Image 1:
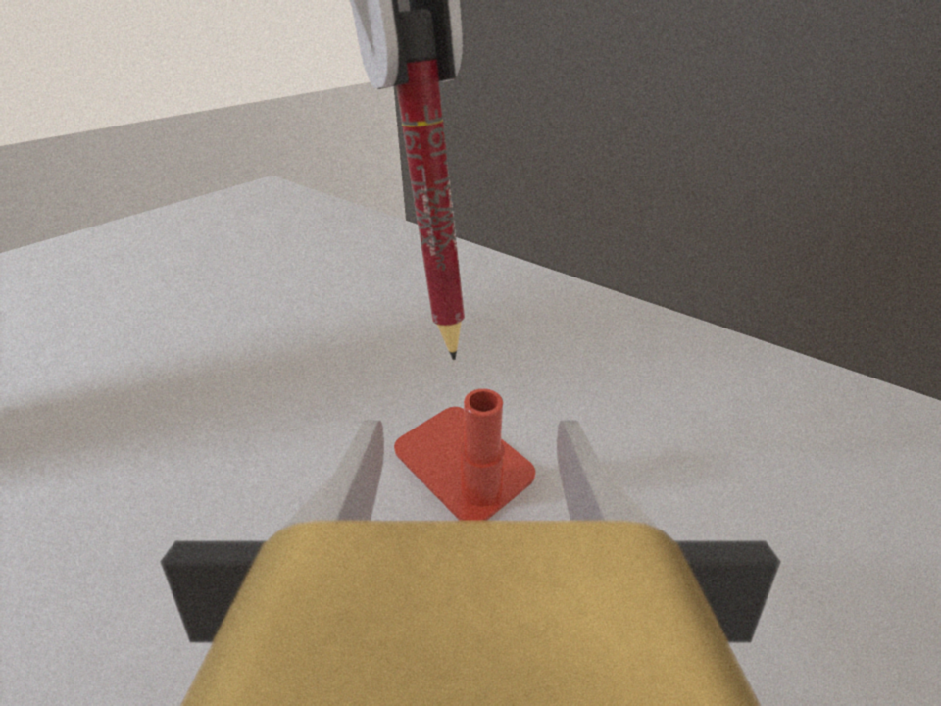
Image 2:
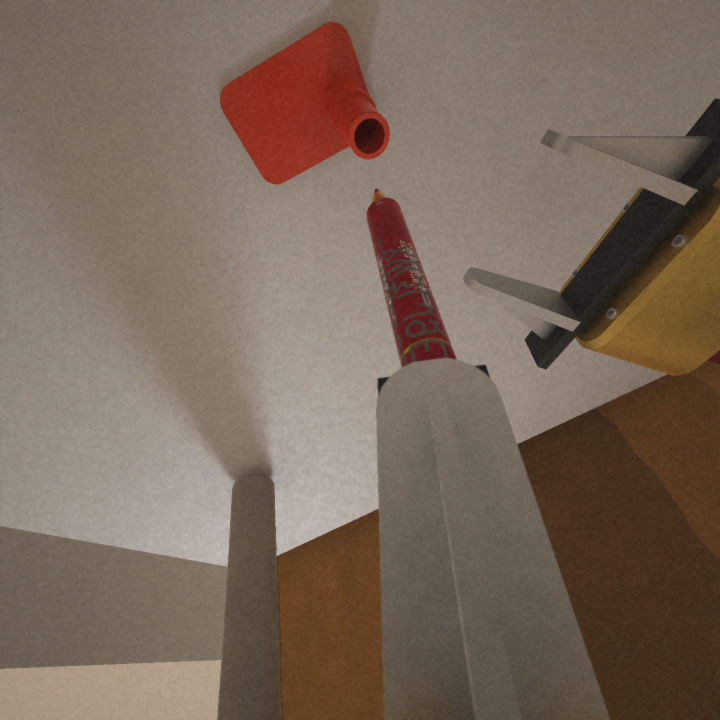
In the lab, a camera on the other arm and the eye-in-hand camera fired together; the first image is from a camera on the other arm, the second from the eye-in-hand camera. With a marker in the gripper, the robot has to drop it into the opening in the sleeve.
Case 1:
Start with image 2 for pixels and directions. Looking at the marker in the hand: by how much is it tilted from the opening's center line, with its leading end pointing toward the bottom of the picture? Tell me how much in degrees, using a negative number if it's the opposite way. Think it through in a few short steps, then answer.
Leading end at (376, 190)
50 mm back along its center line: (398, 262)
If it were straight, that would be at (413, 252)
The difference has a component of 9.1 px toward the bottom of the picture
At about 2.99 px/mm, that's 9.1 / 2.99 = 3.0 mm
Its rear end leans asin(3.0 / 50) = 3° that way, so its leading end points toward the top of the picture
Answer: -3

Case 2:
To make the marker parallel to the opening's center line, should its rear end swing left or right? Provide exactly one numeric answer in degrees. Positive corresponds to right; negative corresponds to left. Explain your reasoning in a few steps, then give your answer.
Leading end at (376, 190)
50 mm back along its center line: (398, 262)
If it were straight, that would be at (413, 252)
The difference has a component of 14.0 px left
At about 3.18 px/mm, that's 14.0 / 3.18 = 4.4 mm
Its rear end leans asin(4.4 / 50) = 5° that way, so its leading end points right
Answer: 5

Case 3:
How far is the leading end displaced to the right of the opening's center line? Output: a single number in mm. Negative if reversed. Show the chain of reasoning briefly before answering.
Leading end at (376, 190), opening at (369, 136)
Gap along the axis ≈ 25.5 mm
Pushed straight in, it lands at (363, 168)
Its miss has a component of 5.7 px left
Scale that way ≈ 2.26 px/mm
Offset = 5.7 / 2.26 = 2.5 mm
Answer: -2.5

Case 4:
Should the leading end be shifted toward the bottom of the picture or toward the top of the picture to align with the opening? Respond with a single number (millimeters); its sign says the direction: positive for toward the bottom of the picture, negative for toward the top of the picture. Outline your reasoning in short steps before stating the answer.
Leading end at (376, 190), opening at (369, 136)
Gap along the axis ≈ 25.5 mm
Pushed straight in, it lands at (363, 168)
Its miss has a component of 31.7 px toward the bottom of the picture
Scale that way ≈ 2.55 px/mm
Offset = 31.7 / 2.55 = 12.4 mm
Answer: -12.4

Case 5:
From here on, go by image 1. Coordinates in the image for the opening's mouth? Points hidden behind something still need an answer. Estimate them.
(483, 401)

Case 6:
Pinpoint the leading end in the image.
(454, 359)

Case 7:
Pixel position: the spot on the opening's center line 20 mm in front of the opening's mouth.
(484, 367)

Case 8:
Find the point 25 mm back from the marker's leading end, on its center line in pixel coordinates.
(446, 306)

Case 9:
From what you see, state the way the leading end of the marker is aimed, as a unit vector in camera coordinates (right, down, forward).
[0.09, 0.82, 0.56]

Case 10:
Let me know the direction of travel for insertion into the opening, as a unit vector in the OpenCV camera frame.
[0.00, 0.79, 0.62]

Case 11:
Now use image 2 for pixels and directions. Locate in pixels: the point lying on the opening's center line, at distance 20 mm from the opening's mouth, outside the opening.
(380, 150)

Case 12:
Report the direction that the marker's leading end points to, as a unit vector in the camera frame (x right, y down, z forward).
[-0.10, -0.75, 0.66]

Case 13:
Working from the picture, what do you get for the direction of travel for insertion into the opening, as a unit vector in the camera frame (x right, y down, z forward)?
[-0.19, -0.70, 0.69]

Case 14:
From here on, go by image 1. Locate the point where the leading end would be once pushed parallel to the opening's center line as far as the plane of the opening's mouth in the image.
(455, 403)
